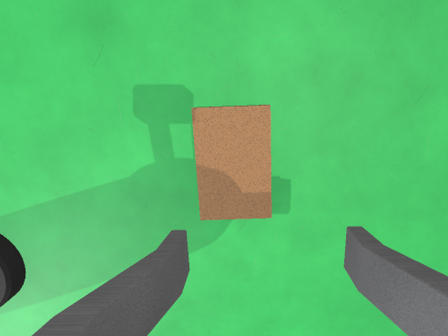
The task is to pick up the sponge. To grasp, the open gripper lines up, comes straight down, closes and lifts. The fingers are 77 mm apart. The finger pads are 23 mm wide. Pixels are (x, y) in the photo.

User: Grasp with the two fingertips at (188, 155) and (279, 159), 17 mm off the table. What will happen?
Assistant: It's held firmly, and lifts cleanly.
